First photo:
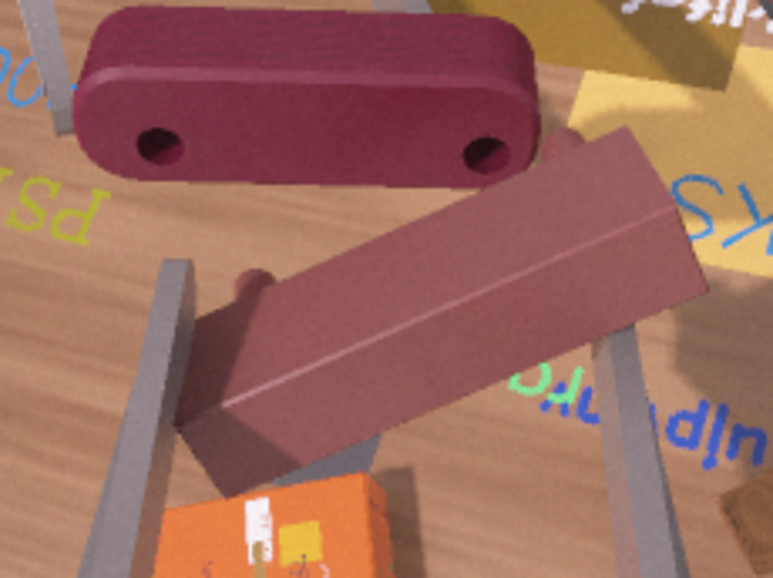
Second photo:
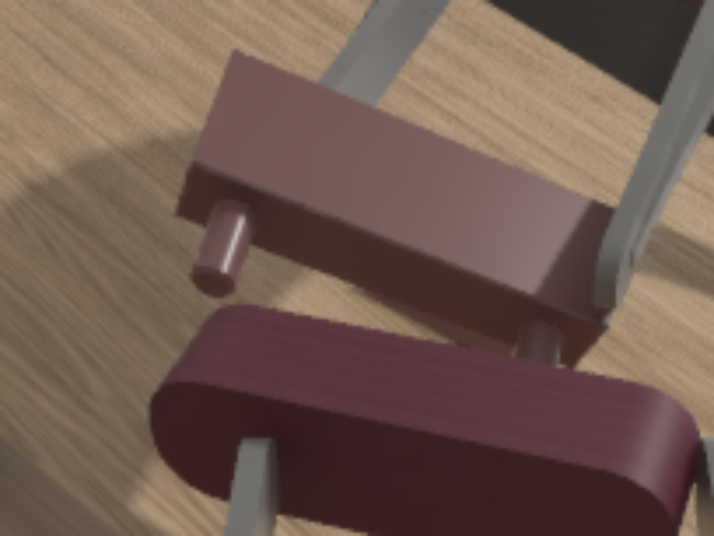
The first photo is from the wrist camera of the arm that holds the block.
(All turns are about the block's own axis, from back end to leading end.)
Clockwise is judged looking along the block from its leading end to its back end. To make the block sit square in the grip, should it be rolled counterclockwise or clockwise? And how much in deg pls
Counterclockwise, 25.6°

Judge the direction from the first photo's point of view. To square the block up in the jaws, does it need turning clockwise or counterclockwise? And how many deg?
Clockwise, 25.6°

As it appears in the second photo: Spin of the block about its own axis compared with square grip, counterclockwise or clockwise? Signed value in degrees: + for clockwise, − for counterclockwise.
25.6
